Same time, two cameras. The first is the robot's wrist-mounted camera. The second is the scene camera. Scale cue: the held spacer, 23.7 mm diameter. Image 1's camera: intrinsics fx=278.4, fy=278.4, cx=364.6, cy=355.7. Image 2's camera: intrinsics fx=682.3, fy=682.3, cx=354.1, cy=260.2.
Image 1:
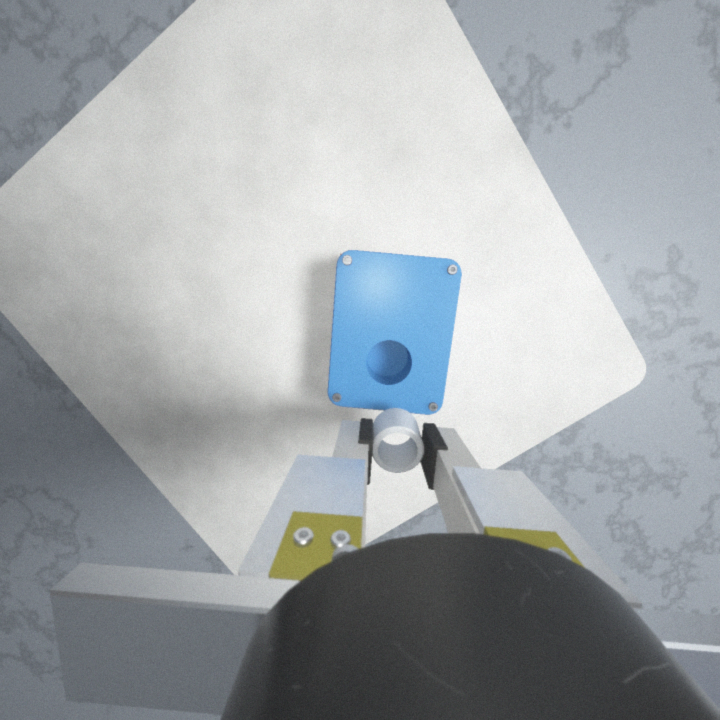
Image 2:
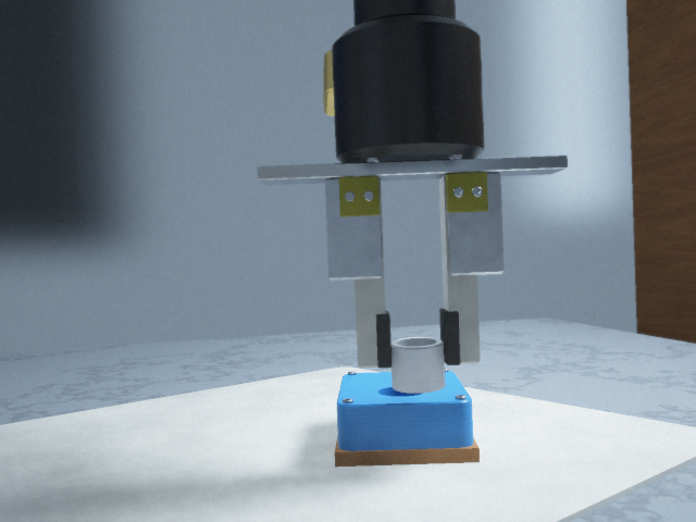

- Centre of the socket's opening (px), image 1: [389, 362]
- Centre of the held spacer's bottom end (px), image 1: [395, 429]
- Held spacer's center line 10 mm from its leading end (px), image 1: [396, 439]
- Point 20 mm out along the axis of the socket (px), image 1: [391, 371]
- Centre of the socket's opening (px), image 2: [402, 391]
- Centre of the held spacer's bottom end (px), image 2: [418, 385]
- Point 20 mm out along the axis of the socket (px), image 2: [400, 350]
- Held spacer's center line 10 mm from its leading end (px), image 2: [417, 363]
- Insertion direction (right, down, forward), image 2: [0.04, 1.00, 0.01]
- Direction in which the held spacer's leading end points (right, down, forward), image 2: [0.05, 0.99, 0.09]
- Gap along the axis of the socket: 9.0 mm
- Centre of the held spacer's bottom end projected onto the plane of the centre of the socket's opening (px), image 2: [419, 405]
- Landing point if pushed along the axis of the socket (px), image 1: [393, 422]

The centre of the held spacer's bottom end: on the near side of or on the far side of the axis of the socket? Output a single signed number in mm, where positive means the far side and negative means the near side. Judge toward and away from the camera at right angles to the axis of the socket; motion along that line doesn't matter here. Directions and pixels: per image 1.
33.2

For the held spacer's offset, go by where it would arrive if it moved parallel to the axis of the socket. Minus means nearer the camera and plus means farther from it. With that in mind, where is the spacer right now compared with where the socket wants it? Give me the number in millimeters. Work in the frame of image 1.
+33.2 mm

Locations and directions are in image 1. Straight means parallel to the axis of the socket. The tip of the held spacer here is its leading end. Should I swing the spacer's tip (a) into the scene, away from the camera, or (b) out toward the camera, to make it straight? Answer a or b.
a

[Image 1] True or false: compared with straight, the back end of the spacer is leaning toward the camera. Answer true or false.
false

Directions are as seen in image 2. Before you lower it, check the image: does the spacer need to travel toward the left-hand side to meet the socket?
Yes

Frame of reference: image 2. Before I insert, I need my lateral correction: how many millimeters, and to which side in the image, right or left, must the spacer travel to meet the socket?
7.8 mm, left
